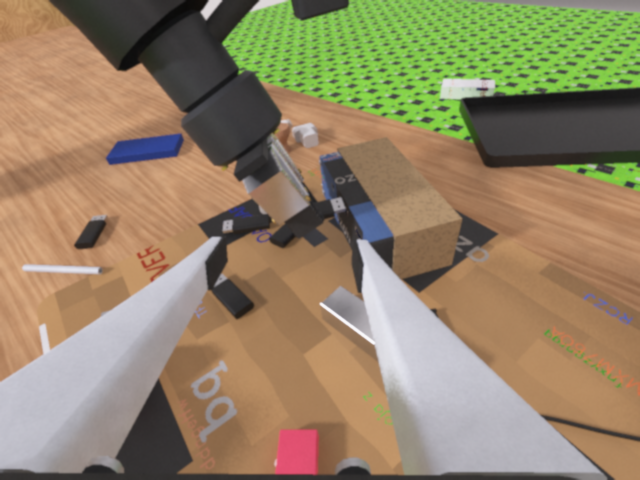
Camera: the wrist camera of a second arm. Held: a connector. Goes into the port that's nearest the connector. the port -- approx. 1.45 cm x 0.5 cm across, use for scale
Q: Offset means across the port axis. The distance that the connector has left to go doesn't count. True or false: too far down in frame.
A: False
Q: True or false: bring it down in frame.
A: True
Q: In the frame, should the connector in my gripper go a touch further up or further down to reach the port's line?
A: down
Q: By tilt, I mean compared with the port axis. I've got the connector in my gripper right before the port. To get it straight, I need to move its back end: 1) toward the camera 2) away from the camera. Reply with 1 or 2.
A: 1
